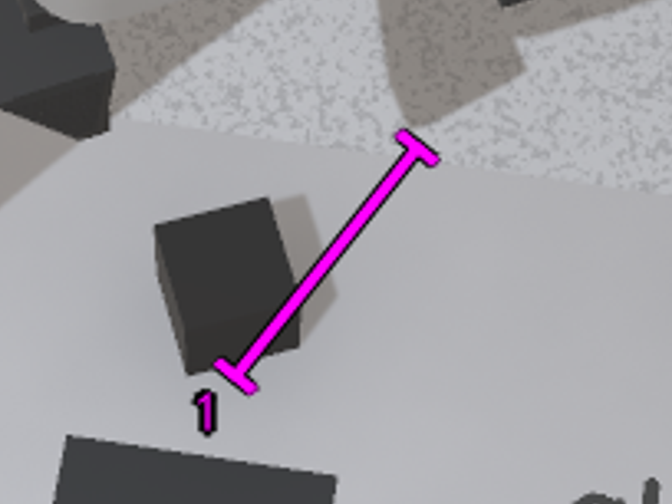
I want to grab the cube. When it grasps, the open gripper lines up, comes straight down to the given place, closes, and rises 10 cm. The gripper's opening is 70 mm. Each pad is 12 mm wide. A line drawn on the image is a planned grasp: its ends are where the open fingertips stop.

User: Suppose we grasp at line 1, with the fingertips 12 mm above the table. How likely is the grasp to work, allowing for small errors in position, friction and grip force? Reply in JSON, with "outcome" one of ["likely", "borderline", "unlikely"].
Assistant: {"outcome": "unlikely"}
